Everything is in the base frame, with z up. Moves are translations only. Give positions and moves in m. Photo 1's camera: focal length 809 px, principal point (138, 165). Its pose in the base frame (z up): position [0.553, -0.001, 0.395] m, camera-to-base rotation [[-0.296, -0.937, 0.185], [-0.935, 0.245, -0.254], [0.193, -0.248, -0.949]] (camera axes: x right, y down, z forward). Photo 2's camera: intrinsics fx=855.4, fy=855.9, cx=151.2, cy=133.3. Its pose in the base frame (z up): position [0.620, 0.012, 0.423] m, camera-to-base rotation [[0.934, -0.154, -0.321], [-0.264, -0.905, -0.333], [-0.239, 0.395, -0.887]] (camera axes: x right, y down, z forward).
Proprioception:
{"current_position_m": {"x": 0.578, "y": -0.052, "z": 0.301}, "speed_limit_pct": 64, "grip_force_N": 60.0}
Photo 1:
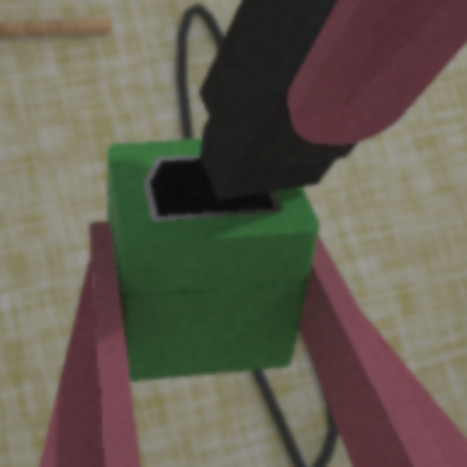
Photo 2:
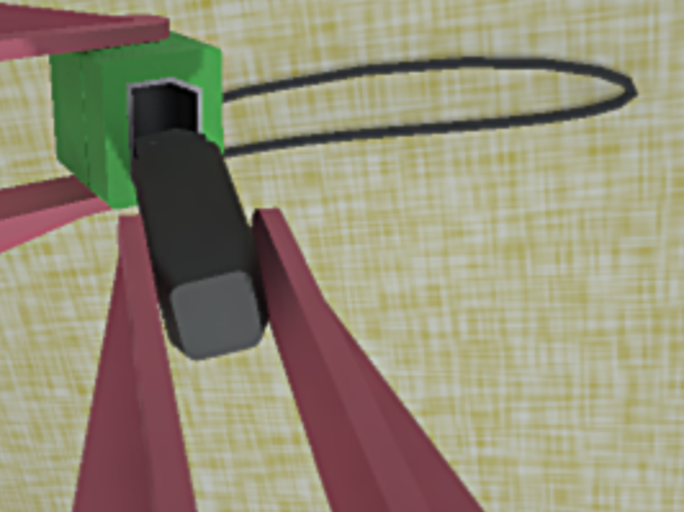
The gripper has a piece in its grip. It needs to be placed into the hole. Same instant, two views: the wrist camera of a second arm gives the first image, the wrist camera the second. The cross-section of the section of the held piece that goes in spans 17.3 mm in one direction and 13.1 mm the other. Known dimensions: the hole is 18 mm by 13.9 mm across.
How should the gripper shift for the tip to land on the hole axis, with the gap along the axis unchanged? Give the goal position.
{"x": 0.580, "y": -0.046, "z": 0.300}

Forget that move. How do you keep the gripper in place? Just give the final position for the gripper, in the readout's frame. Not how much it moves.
{"x": 0.578, "y": -0.052, "z": 0.301}
